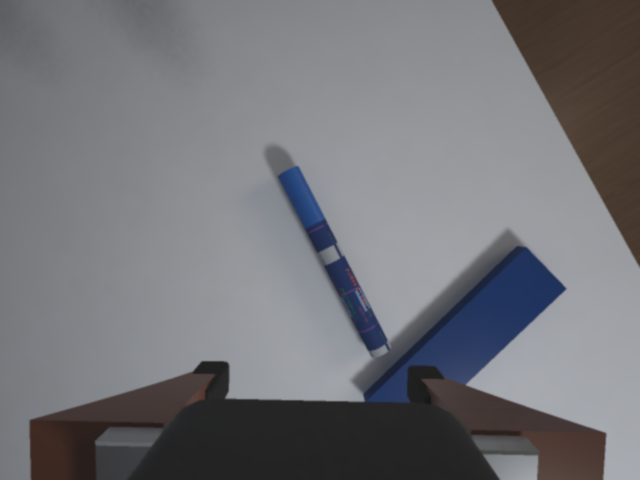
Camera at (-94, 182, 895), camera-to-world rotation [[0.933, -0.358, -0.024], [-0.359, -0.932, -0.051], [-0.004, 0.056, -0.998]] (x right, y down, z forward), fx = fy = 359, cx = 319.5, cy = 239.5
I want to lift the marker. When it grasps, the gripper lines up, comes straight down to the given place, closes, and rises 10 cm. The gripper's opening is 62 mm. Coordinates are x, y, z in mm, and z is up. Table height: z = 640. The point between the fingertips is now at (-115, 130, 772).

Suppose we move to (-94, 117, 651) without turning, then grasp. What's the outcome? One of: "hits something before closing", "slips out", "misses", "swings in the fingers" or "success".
slips out
